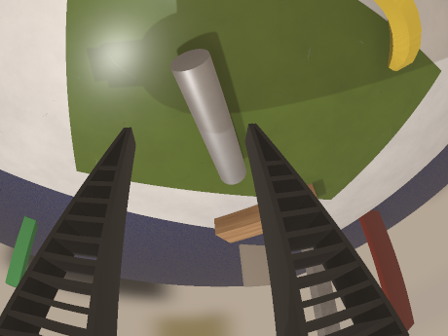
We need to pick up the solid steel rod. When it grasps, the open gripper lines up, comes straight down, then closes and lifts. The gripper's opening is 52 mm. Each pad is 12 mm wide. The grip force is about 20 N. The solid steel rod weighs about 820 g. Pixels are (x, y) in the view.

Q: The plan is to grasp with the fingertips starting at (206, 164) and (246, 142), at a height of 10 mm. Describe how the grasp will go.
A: It swings in the fingers, since they grip too far from its center of mass.
